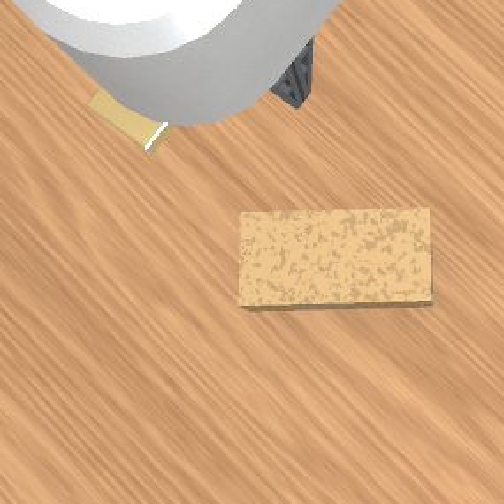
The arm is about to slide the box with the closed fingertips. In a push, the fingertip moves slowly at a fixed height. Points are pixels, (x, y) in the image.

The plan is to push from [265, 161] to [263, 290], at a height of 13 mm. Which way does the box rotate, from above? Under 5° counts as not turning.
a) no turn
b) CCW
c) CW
b
